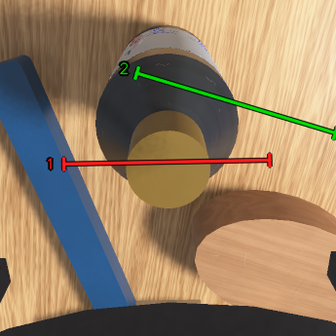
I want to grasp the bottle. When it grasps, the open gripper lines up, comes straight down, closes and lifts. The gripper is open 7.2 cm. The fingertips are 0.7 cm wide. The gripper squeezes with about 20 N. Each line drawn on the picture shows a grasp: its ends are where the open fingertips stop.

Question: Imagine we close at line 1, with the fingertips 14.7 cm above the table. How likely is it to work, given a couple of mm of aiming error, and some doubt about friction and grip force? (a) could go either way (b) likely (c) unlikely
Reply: b
